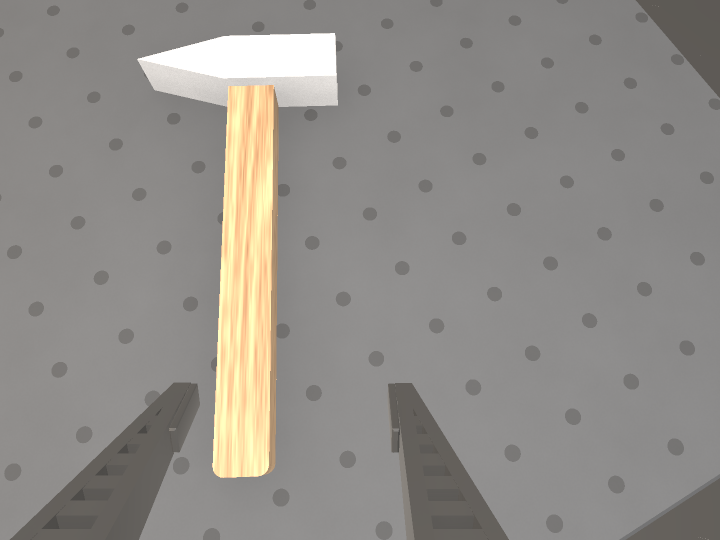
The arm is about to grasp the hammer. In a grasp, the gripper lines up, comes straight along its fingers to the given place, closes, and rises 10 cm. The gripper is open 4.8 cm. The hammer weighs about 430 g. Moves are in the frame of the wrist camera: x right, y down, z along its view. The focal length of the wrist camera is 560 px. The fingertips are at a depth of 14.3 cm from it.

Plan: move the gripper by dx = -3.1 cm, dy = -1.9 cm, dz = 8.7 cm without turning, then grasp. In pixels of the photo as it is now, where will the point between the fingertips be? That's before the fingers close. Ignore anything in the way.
(242, 299)

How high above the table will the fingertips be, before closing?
3.5 cm

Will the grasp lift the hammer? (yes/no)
no

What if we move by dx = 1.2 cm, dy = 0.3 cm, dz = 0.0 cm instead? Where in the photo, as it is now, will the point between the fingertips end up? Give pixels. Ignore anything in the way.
(338, 404)

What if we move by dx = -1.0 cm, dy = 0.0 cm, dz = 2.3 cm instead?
(268, 376)

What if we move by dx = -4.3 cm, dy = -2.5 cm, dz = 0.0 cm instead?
(126, 294)

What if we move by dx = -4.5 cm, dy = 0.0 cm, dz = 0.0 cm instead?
(118, 393)
